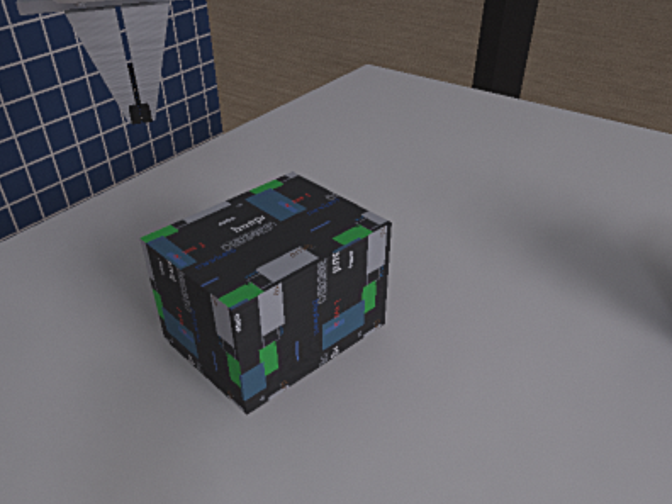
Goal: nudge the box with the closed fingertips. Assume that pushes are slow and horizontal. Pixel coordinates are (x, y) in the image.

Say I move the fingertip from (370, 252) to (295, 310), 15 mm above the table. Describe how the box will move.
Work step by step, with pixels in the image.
In the image, it goes mostly left.
The center of mass is at (271, 284). Projected to the push's height, it's at (273, 312).
The push's line passes below the center of mass.
Pushing left, below the center of mass, turns it clockwise.
Answer: It slides, and turns clockwise by about 10° (seen from above).
